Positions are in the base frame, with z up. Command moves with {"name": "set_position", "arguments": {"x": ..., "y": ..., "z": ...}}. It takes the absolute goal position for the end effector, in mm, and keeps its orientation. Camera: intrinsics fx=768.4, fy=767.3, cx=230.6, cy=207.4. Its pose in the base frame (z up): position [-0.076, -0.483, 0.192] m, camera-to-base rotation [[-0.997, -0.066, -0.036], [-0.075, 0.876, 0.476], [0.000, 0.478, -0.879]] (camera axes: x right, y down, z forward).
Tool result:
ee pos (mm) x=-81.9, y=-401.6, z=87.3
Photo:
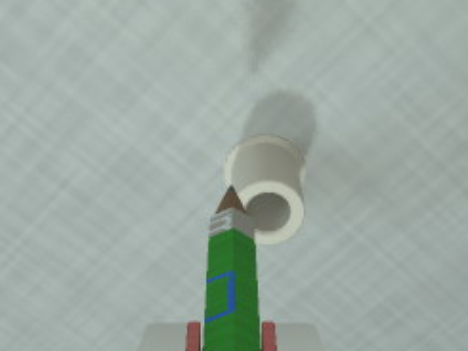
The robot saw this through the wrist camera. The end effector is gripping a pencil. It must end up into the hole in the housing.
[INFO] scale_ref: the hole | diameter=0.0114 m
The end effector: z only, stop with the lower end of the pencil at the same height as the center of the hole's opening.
{"name": "set_position", "arguments": {"x": -81.9, "y": -401.6, "z": 81.5}}
